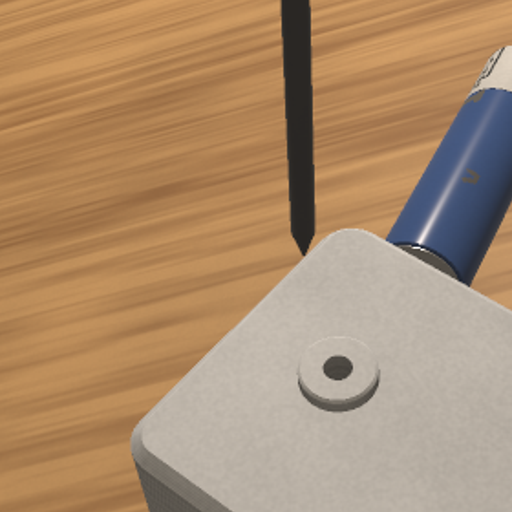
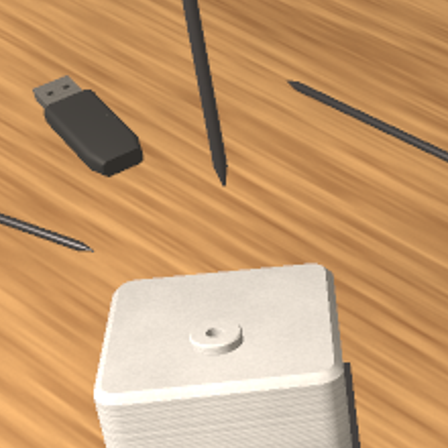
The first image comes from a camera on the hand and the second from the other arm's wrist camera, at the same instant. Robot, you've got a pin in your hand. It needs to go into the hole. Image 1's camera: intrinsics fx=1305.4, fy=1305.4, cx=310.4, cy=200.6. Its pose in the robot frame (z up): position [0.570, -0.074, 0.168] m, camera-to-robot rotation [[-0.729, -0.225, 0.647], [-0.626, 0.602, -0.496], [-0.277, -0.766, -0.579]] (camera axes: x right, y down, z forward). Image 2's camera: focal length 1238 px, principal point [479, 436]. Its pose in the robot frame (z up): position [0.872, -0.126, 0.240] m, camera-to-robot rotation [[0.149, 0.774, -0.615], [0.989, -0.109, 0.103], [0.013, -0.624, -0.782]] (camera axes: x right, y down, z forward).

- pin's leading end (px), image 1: [303, 254]
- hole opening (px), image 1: [337, 367]
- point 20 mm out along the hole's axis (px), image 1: [331, 278]
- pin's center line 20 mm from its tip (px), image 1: [299, 134]
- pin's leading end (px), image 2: [224, 186]
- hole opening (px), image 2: [215, 332]
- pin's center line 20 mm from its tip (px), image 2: [206, 90]
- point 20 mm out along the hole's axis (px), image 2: [200, 249]
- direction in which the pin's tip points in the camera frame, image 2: [0.06, 0.83, 0.55]
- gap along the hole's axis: 33 mm
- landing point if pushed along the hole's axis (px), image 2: [246, 325]
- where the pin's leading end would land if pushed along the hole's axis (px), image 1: [318, 407]
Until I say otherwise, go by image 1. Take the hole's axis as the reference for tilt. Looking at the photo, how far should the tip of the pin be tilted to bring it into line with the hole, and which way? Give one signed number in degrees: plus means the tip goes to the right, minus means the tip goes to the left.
2°
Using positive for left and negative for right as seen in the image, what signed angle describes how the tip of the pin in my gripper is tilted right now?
2°
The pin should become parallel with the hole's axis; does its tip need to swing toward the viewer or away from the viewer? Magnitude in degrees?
0 degrees
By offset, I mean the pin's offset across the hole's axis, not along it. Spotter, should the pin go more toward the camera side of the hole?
No
